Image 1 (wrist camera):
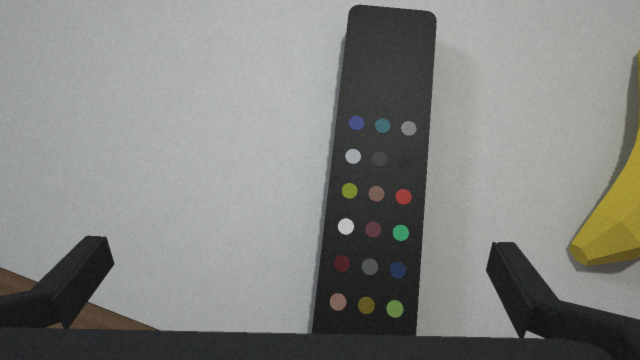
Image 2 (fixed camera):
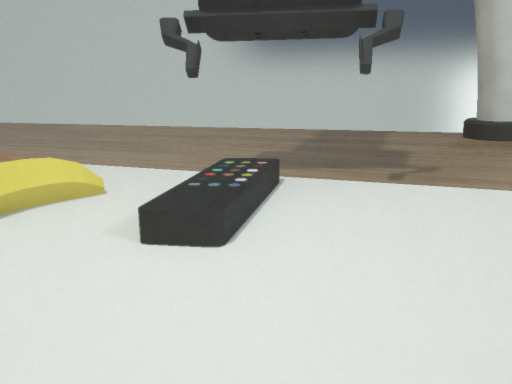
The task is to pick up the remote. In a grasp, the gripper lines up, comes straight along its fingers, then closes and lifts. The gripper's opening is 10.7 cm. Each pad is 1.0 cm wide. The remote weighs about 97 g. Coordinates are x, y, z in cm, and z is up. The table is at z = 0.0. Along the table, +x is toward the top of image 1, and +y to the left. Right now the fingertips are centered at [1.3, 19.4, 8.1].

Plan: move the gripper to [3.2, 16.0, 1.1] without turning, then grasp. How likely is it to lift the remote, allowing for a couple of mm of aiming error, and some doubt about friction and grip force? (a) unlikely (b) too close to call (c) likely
c
